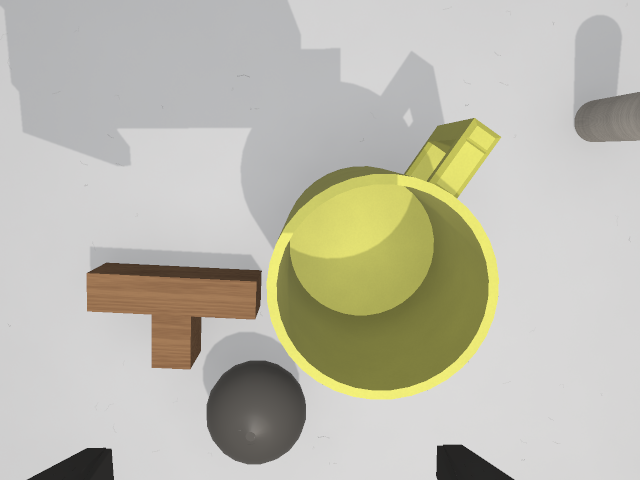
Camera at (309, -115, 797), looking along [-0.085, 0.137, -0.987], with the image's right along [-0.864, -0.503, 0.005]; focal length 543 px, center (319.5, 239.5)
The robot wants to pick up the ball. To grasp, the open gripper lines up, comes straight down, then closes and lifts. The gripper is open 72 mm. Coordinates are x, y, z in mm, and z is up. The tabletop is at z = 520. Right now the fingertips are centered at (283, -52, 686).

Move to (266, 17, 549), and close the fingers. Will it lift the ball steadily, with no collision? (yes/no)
yes
